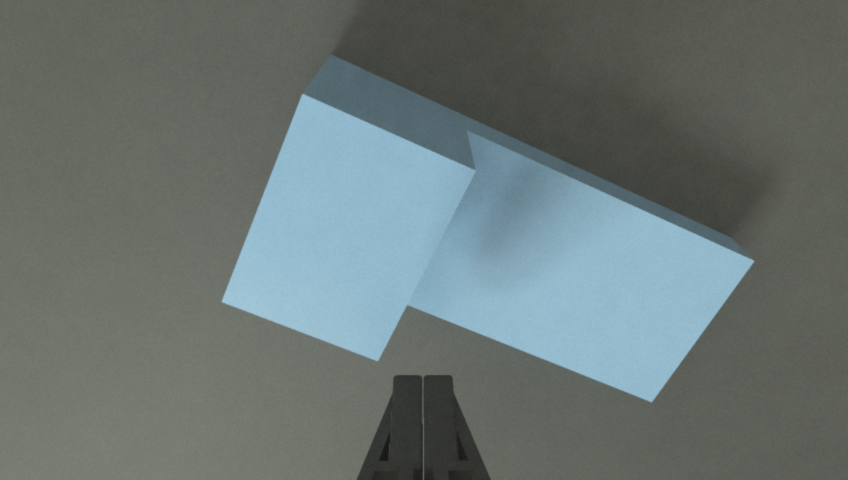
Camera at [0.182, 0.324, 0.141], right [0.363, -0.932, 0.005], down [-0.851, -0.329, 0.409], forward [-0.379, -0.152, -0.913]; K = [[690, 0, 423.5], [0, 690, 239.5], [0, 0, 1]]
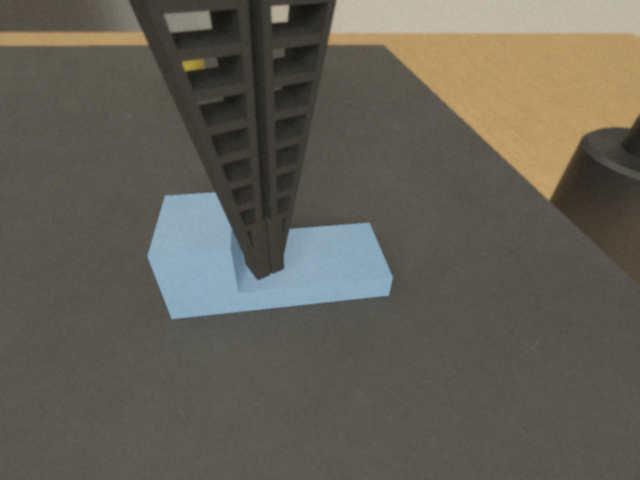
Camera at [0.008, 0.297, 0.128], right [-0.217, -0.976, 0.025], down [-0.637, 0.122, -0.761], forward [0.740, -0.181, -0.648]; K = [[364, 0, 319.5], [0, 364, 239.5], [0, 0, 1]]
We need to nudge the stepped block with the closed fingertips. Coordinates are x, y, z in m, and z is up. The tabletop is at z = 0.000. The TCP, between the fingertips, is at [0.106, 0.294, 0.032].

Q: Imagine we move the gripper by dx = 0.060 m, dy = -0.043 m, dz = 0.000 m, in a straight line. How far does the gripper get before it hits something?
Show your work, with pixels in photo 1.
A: Path of the gripper's tip: [423, 397] to [787, 201]
Height above the table: 0.032 m to 0.032 m
Nothing is in the way.
Answer: All the way

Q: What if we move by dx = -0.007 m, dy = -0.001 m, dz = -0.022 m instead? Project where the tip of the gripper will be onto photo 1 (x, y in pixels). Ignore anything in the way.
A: [416, 363]

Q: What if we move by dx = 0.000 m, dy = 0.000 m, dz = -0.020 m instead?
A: [421, 340]

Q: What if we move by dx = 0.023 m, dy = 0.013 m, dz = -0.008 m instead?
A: [402, 255]
